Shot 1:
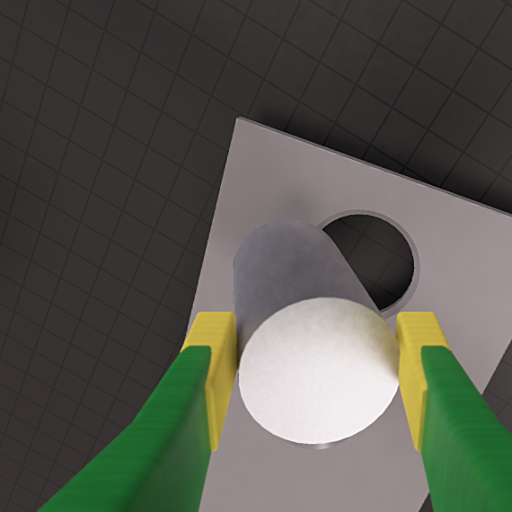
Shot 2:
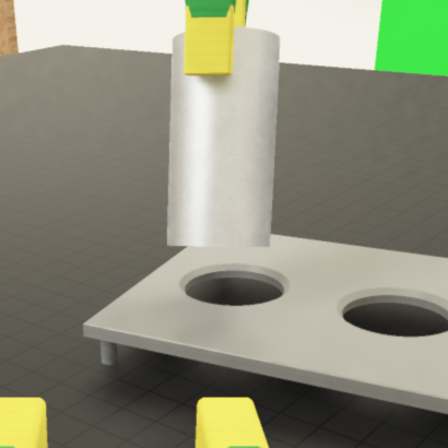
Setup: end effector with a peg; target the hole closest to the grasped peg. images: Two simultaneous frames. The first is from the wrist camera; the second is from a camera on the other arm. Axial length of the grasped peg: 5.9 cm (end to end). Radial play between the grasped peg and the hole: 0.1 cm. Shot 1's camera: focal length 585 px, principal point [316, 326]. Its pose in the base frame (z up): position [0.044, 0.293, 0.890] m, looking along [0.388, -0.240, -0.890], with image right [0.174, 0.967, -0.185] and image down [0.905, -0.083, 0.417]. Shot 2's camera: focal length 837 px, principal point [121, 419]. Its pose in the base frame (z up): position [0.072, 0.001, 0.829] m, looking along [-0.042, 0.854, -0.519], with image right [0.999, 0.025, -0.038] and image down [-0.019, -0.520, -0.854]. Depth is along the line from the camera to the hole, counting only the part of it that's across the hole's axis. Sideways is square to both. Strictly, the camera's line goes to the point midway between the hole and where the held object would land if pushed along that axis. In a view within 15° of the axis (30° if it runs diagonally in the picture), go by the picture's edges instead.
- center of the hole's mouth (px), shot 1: [359, 269]
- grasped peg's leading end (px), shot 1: [287, 274]
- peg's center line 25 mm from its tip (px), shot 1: [299, 307]
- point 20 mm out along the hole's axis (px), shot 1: [350, 292]
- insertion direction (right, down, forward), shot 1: [0.19, -0.42, 0.89]
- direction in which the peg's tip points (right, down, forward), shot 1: [-0.15, -0.40, 0.90]
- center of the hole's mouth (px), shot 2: [234, 283]
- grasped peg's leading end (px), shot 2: [218, 246]
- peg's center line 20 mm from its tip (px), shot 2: [220, 178]
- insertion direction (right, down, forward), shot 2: [0.04, 0.85, 0.52]
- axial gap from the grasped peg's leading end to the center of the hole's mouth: 19.2 mm
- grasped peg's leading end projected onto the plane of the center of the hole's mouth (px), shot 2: [216, 304]
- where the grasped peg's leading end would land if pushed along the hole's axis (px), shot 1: [302, 253]

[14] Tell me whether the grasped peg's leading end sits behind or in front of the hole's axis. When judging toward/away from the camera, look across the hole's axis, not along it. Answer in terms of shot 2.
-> in front

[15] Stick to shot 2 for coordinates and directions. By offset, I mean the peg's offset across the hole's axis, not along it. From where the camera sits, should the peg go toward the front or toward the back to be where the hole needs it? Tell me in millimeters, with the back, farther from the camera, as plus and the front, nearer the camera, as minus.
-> +17.5 mm

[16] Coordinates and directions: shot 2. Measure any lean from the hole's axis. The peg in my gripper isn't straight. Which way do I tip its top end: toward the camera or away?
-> Toward the camera.

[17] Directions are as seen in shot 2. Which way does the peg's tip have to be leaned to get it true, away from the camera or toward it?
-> Away

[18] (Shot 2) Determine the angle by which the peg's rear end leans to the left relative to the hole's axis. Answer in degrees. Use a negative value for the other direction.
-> -1

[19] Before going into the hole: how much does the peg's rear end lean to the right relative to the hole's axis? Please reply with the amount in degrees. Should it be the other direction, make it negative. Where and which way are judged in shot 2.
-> 1

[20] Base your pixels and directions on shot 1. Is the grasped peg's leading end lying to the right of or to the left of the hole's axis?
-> left

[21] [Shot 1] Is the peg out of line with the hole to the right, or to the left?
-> left
